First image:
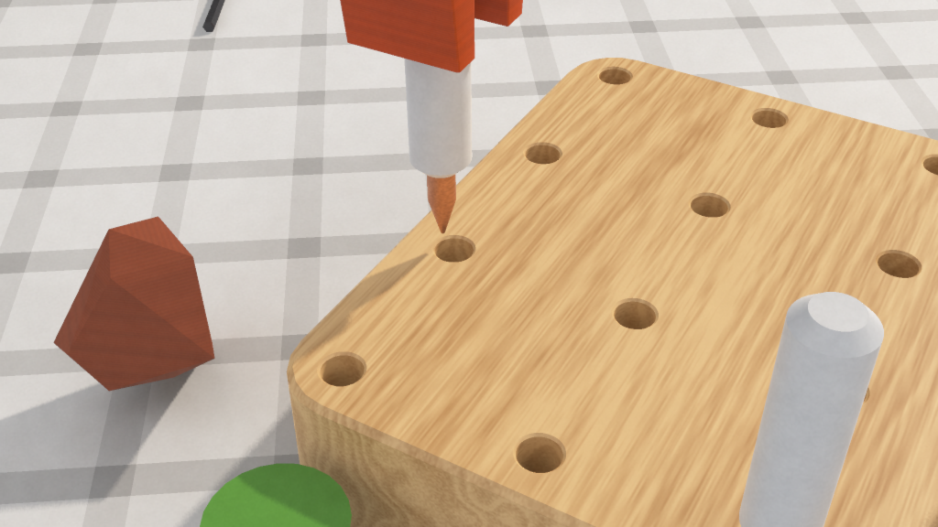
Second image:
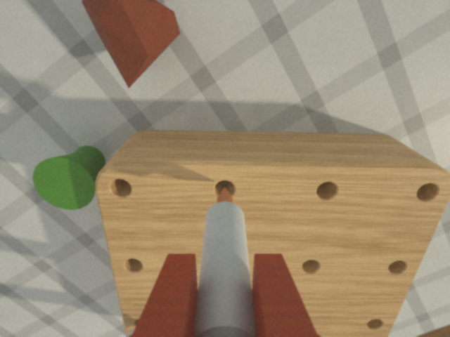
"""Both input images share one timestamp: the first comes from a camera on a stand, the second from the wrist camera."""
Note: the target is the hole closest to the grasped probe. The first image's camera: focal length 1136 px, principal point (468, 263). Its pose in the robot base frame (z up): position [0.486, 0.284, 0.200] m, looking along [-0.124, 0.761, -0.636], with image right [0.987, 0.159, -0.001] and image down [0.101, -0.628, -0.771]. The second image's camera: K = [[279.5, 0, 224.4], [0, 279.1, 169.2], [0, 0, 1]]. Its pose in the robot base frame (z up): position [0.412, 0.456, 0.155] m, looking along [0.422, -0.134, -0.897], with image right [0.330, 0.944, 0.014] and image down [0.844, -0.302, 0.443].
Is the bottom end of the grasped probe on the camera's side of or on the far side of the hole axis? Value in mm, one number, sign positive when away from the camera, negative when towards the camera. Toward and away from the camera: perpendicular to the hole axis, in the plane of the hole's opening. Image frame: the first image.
1.2
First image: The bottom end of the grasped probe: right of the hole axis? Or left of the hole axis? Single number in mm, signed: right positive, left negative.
-1.9
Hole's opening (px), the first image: (453, 248)
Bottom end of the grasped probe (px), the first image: (442, 232)
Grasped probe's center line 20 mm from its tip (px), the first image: (440, 139)
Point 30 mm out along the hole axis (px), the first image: (452, 105)
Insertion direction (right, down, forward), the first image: [0.00, 0.77, 0.64]
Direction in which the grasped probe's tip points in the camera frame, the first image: [0.01, 0.76, 0.65]
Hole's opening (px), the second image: (224, 189)
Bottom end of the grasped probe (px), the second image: (224, 188)
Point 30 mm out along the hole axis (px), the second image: (226, 251)
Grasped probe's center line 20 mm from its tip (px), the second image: (224, 226)
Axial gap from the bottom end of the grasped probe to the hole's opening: 2.8 mm
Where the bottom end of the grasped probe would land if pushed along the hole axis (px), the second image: (224, 184)
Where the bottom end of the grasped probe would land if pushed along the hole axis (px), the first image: (443, 244)
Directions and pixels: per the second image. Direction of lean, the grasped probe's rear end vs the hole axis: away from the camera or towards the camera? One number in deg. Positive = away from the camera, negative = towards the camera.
0
